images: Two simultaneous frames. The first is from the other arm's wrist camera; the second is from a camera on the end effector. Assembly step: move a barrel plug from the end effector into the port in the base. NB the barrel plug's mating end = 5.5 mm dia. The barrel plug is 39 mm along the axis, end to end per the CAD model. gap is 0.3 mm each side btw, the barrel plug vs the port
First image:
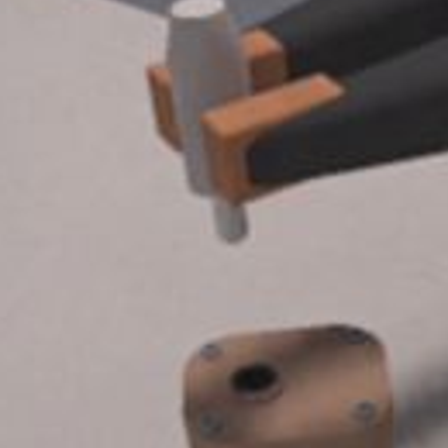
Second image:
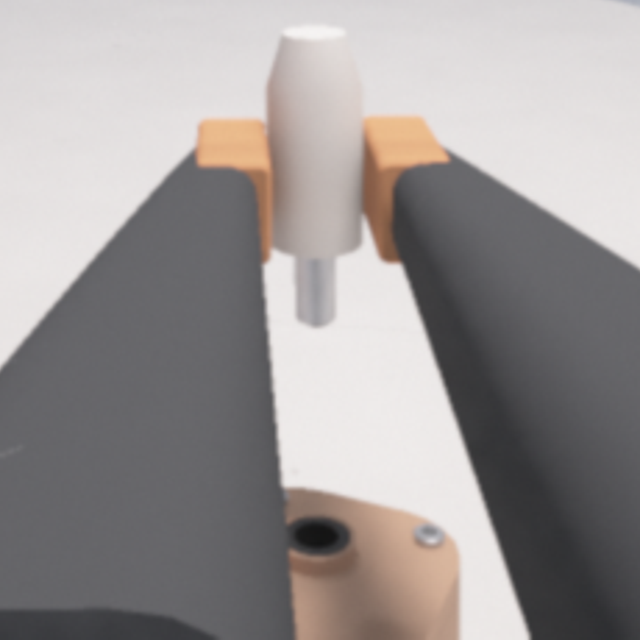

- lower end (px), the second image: (315, 321)
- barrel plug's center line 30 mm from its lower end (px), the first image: (206, 64)
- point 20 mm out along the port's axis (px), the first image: (241, 289)
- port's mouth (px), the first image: (255, 379)
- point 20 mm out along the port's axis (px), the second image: (315, 395)
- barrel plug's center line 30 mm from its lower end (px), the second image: (314, 98)
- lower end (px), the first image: (233, 238)
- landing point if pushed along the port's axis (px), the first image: (255, 379)
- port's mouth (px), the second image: (316, 535)
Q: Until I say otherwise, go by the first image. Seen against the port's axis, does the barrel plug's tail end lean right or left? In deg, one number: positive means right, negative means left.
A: 0
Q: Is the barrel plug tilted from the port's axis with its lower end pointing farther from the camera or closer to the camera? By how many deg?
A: 0°
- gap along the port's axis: 30 mm
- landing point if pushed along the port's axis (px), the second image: (316, 536)
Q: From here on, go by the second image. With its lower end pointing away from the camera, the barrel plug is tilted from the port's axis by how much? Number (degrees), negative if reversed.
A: 0
